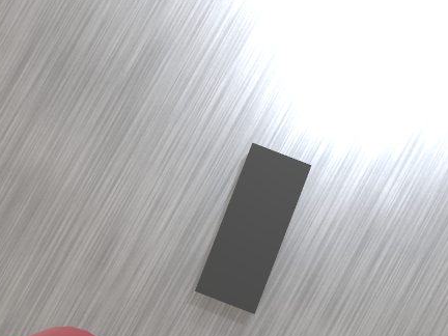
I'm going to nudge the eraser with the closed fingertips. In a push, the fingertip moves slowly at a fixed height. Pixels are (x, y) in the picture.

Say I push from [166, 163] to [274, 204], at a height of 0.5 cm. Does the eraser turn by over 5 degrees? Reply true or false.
true

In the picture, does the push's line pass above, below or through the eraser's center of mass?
Above it

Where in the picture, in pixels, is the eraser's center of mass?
[253, 228]

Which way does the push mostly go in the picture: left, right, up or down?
right
